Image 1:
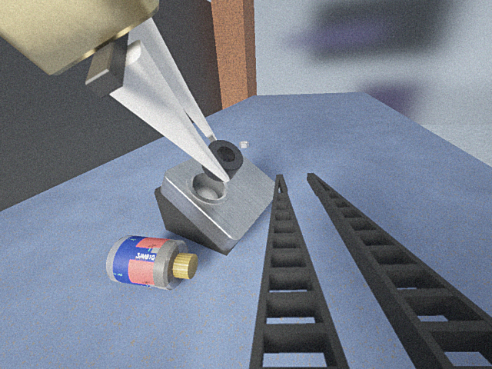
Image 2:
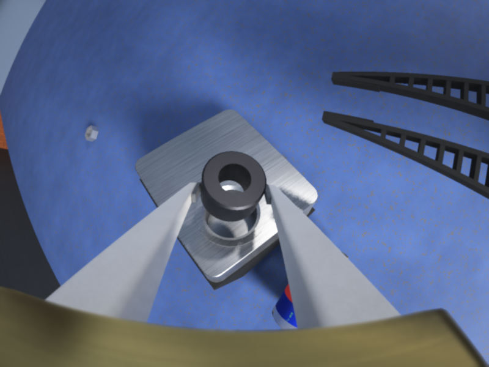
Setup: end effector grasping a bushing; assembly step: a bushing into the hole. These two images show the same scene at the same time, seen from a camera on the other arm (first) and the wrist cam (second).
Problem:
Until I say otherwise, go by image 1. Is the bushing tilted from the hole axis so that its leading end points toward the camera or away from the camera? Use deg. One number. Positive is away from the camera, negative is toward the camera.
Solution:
9
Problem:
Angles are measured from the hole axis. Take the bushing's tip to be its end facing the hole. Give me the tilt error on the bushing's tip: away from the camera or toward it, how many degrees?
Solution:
Away from the camera, 9°
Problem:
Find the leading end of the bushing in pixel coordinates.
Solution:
[218, 166]
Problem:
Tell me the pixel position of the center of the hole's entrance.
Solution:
[210, 184]
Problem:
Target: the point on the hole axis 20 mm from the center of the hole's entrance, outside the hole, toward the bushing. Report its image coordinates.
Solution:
[217, 171]
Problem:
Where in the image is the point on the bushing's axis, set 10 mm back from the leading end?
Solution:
[222, 160]
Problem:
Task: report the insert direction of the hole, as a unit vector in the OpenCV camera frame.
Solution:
[-0.43, 0.61, 0.66]
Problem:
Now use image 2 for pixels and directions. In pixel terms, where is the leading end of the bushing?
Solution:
[229, 193]
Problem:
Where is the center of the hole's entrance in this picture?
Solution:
[230, 211]
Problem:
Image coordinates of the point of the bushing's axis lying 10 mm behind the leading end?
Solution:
[232, 185]
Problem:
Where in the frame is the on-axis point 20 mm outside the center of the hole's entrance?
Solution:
[230, 197]
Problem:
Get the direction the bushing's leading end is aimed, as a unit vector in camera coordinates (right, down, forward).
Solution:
[-0.18, 0.44, 0.88]
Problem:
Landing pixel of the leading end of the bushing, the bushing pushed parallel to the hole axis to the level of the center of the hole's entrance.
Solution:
[230, 212]
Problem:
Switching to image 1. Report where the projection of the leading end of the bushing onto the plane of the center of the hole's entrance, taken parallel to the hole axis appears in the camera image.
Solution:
[209, 184]
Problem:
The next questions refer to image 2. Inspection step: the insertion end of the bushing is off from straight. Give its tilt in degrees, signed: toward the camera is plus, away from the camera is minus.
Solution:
-3°
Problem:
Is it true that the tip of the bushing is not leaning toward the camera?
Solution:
Yes
